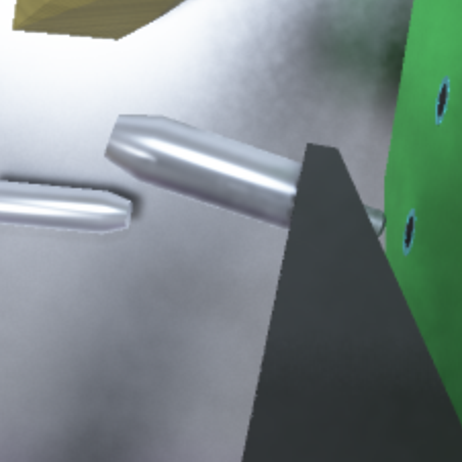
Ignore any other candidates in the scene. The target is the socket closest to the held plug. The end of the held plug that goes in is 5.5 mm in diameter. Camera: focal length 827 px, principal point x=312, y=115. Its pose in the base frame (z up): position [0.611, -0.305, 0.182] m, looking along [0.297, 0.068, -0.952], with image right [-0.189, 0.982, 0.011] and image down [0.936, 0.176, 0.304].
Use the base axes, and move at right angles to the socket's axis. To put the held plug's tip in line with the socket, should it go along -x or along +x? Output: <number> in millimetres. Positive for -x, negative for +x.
0.1

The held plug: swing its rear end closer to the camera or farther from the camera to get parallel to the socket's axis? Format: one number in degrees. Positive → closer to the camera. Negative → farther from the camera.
-6.0

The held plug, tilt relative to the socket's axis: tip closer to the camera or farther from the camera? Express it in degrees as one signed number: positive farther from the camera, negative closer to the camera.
6.0

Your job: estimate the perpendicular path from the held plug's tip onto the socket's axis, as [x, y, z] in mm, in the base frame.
[-0.1, 0.0, 0.5]

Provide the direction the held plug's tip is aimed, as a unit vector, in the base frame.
[0.18, 0.98, -0.03]
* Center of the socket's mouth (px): x=409, y=232
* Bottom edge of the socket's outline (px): x=406, y=248
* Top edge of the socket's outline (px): x=411, y=216
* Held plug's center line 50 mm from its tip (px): x=118, y=138
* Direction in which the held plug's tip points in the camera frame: [0.93, 0.33, 0.15]
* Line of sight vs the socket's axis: 78.2 degrees
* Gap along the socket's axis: 5.1 mm
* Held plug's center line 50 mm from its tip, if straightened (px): x=110, y=179
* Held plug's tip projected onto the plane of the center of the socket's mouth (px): x=408, y=231
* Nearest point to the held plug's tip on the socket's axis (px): x=382, y=227
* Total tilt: 10.4 degrees
